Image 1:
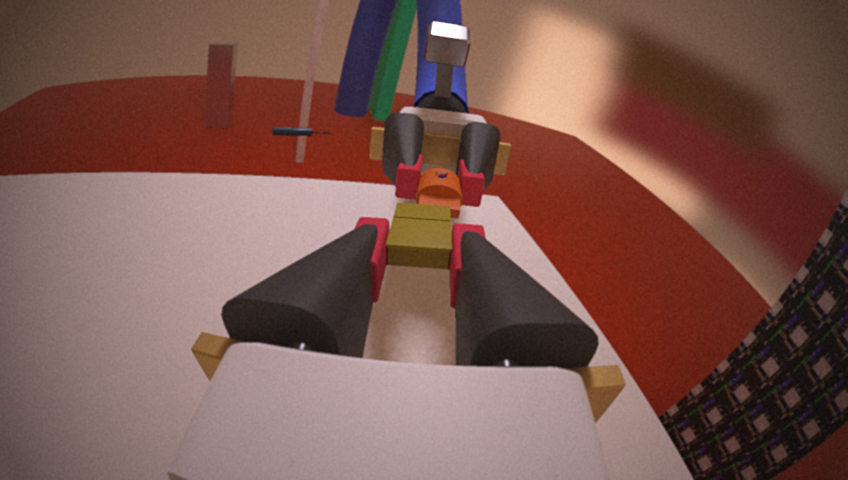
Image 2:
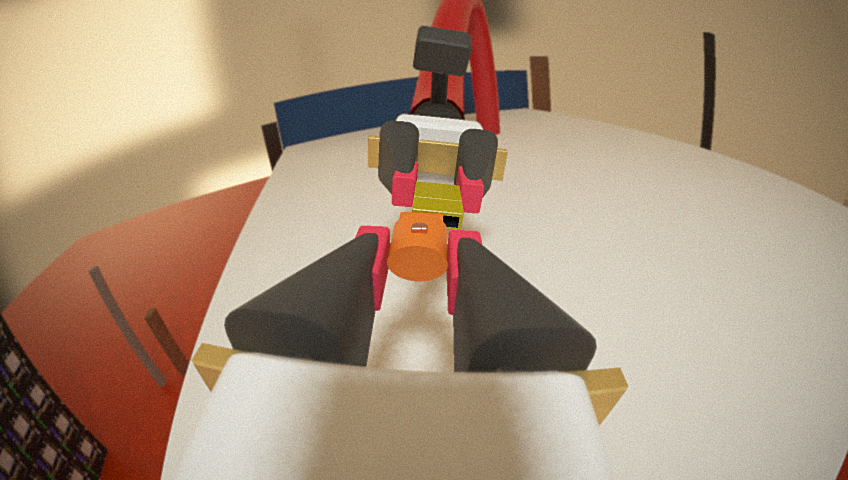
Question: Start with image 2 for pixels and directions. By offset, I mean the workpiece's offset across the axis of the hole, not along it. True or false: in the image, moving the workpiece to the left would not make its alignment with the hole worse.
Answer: False
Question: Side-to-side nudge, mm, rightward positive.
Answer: 6.3 mm
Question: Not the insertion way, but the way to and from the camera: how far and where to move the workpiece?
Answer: 1.2 mm farther from the camera
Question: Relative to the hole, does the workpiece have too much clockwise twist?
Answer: No.
